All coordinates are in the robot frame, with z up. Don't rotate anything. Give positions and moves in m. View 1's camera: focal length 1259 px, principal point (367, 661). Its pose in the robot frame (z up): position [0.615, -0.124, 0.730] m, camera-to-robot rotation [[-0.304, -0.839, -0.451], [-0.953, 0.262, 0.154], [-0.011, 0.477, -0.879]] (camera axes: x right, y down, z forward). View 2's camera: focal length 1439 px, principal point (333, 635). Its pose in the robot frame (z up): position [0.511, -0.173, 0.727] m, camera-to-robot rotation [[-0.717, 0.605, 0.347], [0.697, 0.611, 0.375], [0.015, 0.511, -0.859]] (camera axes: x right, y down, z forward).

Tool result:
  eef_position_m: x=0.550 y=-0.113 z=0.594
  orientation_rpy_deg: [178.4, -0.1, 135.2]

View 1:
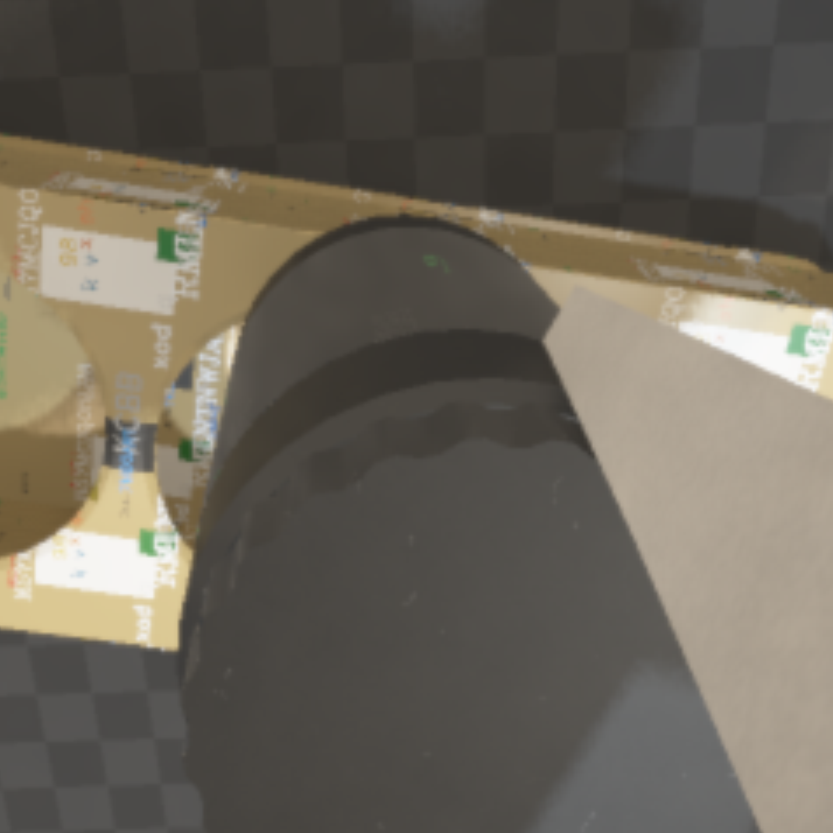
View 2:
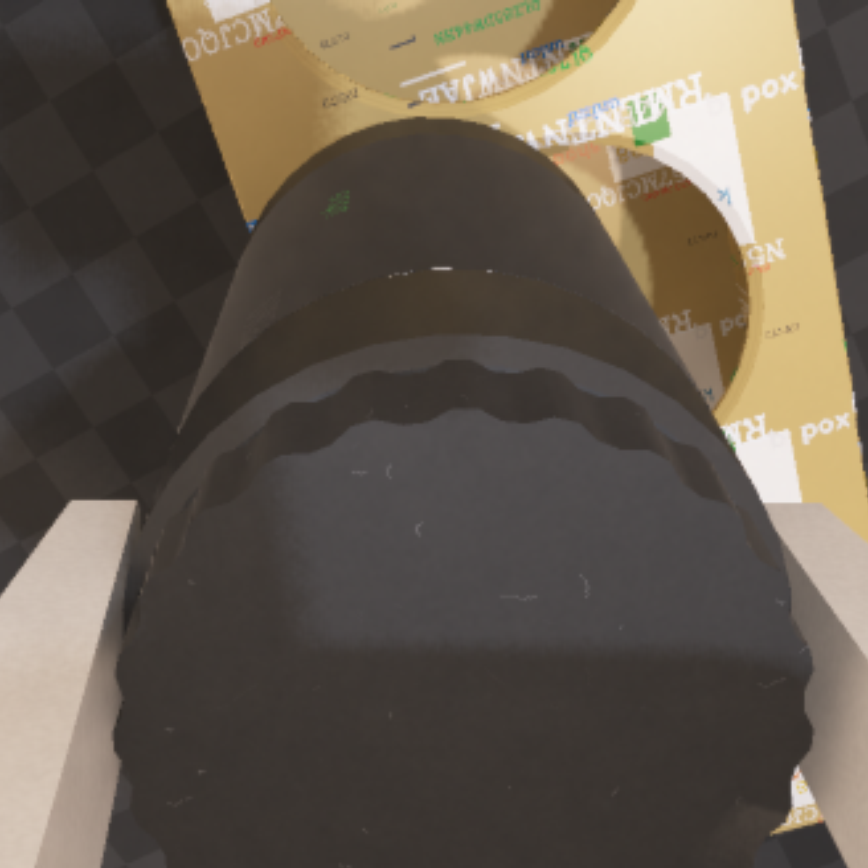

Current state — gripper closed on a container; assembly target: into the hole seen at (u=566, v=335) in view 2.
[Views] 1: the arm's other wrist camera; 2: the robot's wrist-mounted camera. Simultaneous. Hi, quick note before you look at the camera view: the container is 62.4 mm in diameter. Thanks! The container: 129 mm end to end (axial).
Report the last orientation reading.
[178.4, -0.1, 135.2]
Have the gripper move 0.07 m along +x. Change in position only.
x=0.070 y=0.000 z=0.000
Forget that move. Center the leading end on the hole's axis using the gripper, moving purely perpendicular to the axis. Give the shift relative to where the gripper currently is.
x=-0.013 y=0.023 z=0.000
